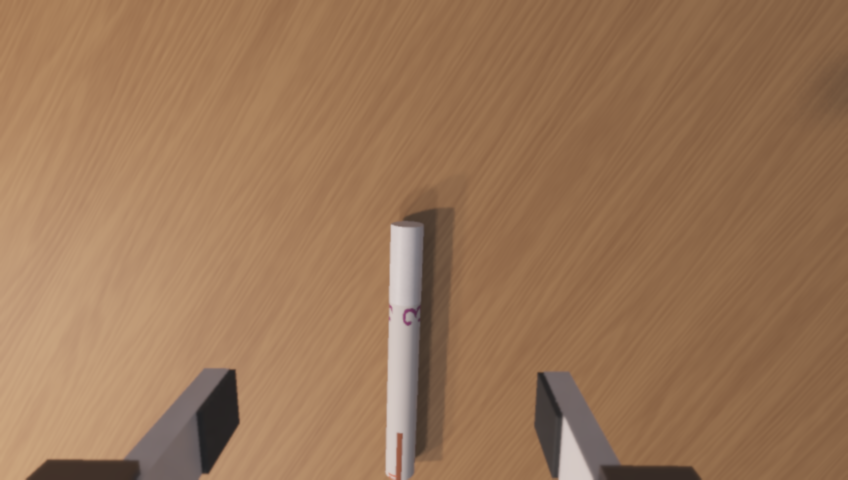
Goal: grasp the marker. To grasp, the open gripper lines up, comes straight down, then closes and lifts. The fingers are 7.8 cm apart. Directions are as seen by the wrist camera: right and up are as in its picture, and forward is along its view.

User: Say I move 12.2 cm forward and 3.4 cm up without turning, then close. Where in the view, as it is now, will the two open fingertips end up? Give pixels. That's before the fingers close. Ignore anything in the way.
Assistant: [323, 254] and [482, 255]

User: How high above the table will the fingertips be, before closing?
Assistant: 1.5 cm

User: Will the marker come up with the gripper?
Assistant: No.

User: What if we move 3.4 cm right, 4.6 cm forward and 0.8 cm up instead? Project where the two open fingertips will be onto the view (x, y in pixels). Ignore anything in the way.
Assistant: [381, 334] and [605, 336]

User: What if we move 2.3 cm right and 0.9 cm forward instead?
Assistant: [330, 386] and [609, 389]

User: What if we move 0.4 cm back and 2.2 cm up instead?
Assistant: [233, 314] and [538, 317]

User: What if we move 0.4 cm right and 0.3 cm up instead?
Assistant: [255, 384] and [551, 387]

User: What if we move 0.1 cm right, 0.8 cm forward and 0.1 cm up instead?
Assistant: [251, 383] and [531, 386]

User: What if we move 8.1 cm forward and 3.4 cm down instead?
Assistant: [306, 420] and [494, 422]

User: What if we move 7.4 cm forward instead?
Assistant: [302, 342] and [496, 344]
